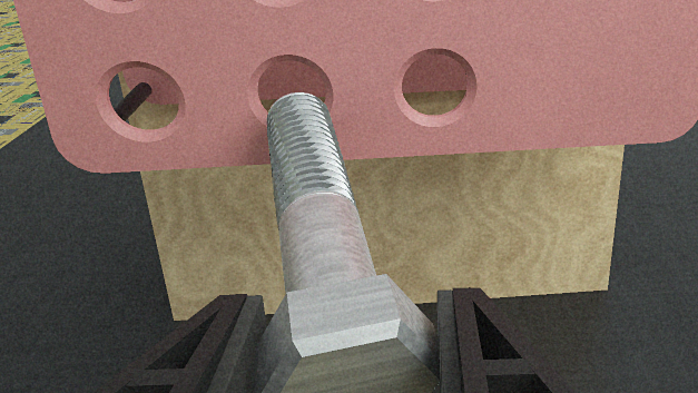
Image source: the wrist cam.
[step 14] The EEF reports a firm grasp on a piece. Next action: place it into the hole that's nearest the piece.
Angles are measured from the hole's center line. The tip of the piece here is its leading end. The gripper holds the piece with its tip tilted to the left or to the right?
The tip is tilted to the left.
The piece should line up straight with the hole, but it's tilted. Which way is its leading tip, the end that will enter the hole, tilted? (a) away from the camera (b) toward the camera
b
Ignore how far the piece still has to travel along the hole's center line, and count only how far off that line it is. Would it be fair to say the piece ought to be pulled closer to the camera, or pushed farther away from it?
pulled
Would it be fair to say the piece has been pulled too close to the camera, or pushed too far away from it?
pushed
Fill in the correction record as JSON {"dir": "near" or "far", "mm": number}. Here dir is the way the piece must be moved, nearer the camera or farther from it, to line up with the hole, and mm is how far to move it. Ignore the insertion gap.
{"dir": "near", "mm": 3.9}
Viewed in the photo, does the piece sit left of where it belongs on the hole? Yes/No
No
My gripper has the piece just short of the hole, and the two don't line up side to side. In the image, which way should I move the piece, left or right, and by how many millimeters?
Left, 3.4 mm
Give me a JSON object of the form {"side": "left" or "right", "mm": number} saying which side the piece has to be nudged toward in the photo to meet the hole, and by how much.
{"side": "left", "mm": 3.4}
